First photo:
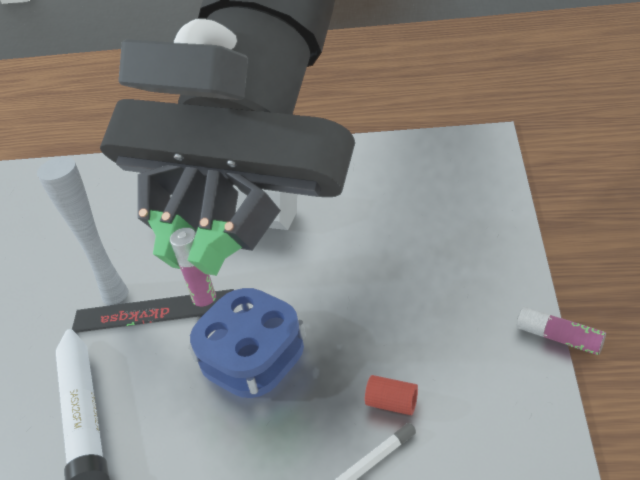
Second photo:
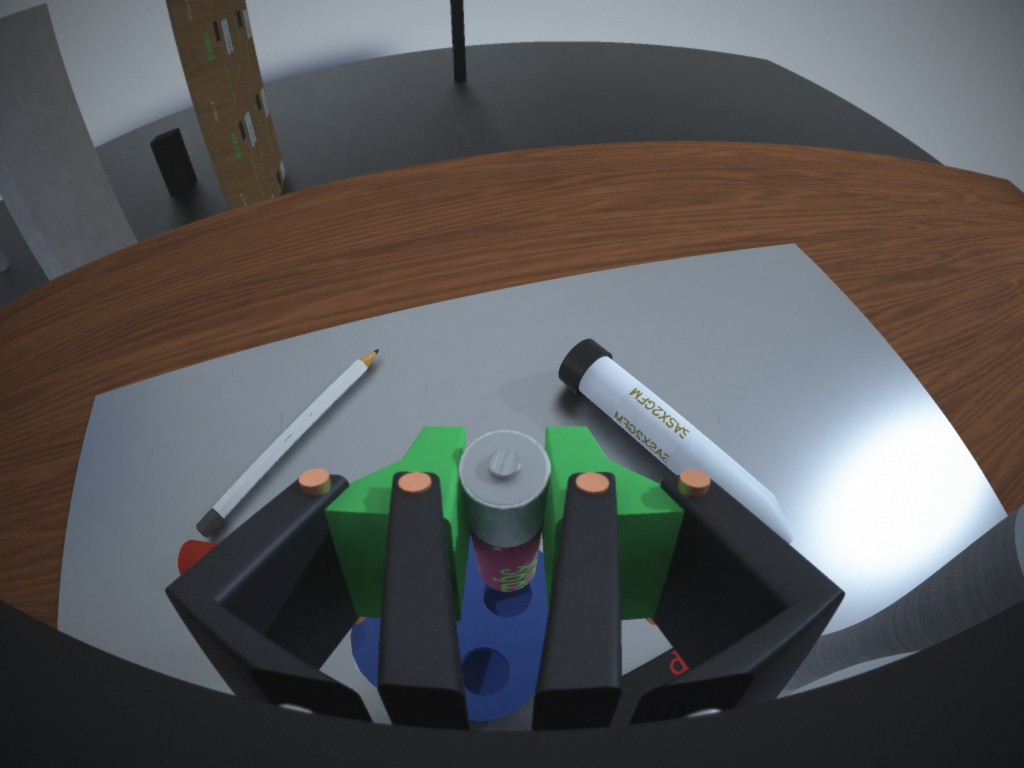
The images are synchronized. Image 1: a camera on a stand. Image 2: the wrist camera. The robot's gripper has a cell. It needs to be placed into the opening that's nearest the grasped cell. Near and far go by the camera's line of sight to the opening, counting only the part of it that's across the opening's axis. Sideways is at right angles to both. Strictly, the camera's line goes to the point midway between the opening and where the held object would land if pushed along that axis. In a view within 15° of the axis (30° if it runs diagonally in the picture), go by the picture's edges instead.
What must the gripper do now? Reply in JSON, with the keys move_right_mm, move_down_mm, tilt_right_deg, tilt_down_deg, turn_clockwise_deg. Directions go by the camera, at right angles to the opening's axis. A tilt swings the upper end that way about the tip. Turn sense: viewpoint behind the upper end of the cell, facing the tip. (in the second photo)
{"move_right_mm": -0.3, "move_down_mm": 0.1, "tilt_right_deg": 0, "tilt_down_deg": 0, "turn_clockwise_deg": 0}
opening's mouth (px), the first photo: (216, 331)
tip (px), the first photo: (204, 297)
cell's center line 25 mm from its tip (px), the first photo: (193, 268)
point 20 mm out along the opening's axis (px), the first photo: (209, 309)
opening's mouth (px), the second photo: (507, 594)
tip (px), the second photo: (507, 564)
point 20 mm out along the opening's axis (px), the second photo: (506, 576)
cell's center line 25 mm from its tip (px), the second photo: (506, 527)
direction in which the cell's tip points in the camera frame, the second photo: [0.00, 0.63, 0.78]
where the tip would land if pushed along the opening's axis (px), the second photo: (508, 593)
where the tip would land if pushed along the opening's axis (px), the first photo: (216, 331)
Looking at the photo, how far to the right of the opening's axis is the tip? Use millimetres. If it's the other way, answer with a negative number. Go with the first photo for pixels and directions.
-0.3
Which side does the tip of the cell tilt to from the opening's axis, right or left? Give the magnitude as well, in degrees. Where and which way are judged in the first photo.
0 deg
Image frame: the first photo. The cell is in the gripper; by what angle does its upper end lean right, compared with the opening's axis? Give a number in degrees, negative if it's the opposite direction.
0
